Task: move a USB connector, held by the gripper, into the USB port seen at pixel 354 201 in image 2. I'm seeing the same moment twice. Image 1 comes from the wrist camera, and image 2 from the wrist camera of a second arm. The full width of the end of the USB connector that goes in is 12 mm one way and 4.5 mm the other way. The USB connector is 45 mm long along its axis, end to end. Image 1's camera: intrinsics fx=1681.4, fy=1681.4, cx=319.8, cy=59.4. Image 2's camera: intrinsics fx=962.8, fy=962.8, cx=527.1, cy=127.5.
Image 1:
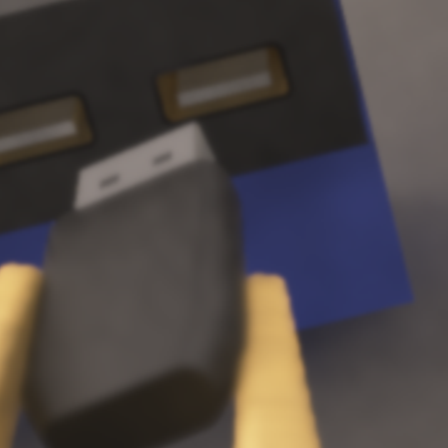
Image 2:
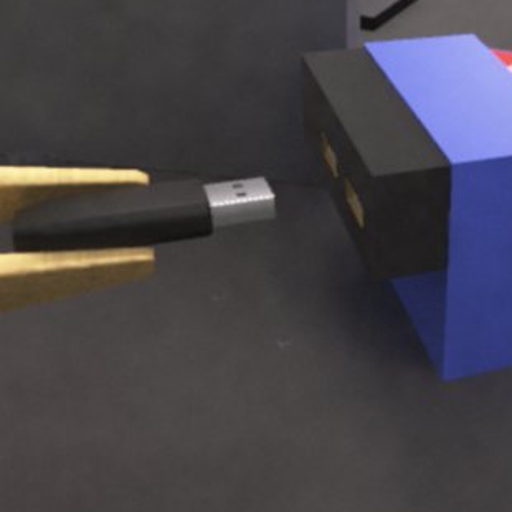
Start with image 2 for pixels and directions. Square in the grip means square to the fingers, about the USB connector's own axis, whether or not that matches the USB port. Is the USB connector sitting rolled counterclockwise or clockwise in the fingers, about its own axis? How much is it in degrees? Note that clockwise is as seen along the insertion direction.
counterclockwise, 26°

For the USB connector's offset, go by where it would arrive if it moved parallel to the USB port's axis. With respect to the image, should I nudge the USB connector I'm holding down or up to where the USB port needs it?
down

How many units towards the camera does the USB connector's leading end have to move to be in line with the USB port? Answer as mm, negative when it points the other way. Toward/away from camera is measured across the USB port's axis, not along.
+6.9

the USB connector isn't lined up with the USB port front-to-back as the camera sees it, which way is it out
back, away from the camera

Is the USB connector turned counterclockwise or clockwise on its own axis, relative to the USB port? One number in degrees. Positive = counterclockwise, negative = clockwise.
+10

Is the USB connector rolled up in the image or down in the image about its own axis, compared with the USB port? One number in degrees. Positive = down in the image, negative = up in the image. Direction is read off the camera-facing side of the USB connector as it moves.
-10
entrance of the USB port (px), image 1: (222, 84)
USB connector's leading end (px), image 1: (148, 165)
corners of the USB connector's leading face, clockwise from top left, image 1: (79, 170), (196, 120), (216, 160), (100, 210)
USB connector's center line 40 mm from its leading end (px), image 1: (135, 386)
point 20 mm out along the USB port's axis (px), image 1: (226, 161)
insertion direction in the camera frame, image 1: [-0.07, -0.34, 0.94]
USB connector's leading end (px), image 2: (270, 196)
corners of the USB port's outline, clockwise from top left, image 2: (346, 175), (362, 206), (363, 229), (346, 197)
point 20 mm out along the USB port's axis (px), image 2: (249, 217)
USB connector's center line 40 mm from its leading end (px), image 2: (45, 229)
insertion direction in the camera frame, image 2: [0.91, -0.12, 0.39]
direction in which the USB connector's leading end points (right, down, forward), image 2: [0.91, -0.12, 0.39]
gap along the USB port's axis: 14.9 mm
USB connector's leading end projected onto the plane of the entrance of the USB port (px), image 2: (344, 186)
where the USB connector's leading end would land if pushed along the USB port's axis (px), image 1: (151, 108)

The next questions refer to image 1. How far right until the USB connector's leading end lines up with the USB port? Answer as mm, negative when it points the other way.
+7.2

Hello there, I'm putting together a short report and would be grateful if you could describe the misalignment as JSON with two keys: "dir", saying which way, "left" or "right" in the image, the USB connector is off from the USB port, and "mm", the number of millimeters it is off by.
{"dir": "left", "mm": 7.2}
